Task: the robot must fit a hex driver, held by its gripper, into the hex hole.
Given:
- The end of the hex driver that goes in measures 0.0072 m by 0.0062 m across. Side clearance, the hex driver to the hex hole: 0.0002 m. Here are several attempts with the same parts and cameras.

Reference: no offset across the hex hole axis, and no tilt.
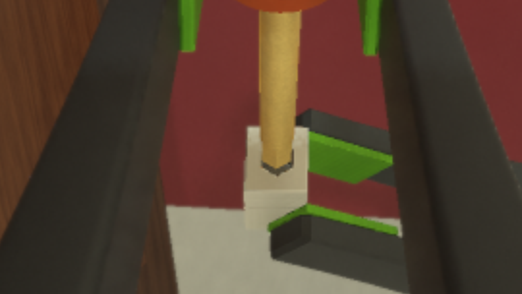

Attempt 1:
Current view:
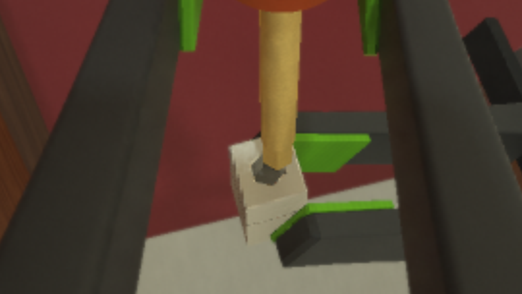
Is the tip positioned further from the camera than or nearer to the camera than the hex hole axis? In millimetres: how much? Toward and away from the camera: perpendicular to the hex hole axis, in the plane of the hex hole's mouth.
2 mm further
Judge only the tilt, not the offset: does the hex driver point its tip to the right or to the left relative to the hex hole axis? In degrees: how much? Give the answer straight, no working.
0°
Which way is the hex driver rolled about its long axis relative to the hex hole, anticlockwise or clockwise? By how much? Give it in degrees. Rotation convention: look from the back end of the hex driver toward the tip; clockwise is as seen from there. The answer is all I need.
17° clockwise
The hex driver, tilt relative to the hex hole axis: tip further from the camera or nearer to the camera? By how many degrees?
0°

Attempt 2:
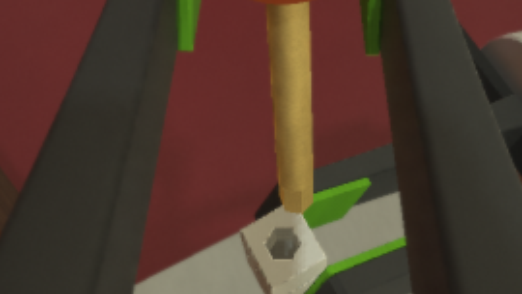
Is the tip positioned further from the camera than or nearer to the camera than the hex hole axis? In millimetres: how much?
3 mm further
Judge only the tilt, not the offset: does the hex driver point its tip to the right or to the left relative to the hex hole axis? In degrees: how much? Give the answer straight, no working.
2° left
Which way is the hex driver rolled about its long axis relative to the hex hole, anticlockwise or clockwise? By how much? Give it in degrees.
11° clockwise
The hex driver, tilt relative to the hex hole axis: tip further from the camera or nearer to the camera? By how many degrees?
9° nearer

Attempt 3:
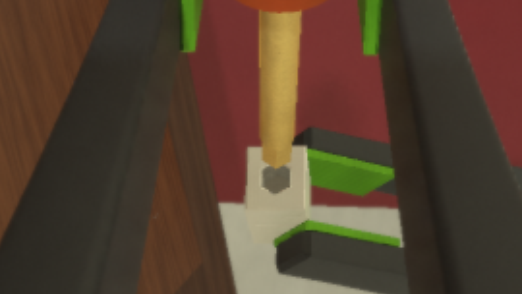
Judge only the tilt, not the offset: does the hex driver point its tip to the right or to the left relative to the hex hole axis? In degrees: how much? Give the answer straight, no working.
5° left
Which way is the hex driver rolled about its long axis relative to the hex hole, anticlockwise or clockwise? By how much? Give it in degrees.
1° clockwise

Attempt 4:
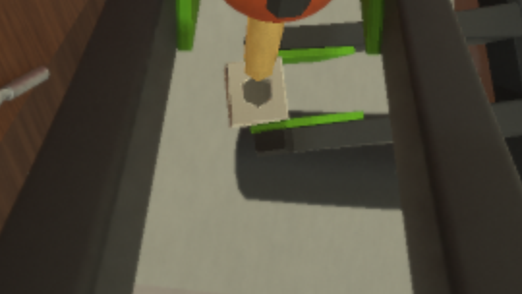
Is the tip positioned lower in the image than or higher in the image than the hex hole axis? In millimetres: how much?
4 mm higher
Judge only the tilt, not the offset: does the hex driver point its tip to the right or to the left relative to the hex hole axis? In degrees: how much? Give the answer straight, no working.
1° right
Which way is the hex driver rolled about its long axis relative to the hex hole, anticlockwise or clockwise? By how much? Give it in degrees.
9° clockwise
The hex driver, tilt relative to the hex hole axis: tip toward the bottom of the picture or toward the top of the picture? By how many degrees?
8° down

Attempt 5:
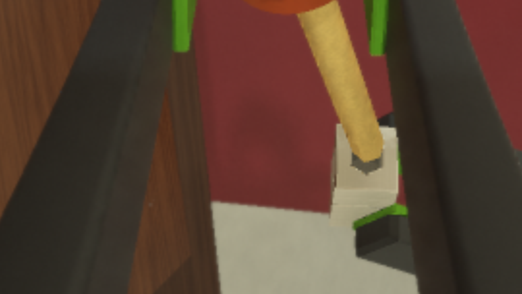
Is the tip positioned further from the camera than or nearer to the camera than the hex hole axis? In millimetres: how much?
0 mm
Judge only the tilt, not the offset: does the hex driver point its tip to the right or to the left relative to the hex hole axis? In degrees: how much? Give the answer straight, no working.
13° right
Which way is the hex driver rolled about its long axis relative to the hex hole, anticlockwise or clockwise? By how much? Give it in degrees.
13° clockwise
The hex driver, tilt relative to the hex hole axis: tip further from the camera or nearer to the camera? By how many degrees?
4° further

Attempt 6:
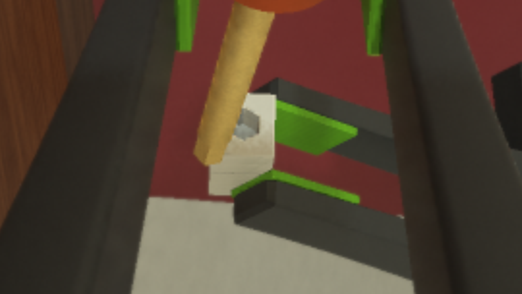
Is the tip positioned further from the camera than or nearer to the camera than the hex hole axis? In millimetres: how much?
7 mm nearer
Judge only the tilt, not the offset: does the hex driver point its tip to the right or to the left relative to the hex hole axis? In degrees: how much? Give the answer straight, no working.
6° left
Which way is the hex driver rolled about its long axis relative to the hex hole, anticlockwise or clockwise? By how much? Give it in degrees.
16° clockwise
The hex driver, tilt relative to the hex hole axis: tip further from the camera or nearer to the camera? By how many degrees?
0°

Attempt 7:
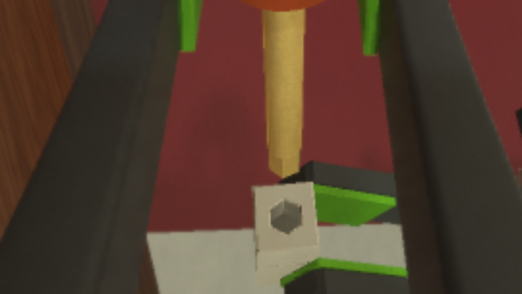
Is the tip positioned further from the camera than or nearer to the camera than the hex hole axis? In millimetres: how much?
6 mm further
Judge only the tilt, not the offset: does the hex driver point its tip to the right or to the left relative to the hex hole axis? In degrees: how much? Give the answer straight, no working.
1° right
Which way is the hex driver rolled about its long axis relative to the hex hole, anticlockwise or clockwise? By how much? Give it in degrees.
12° clockwise
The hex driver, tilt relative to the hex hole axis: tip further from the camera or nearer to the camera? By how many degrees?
2° nearer
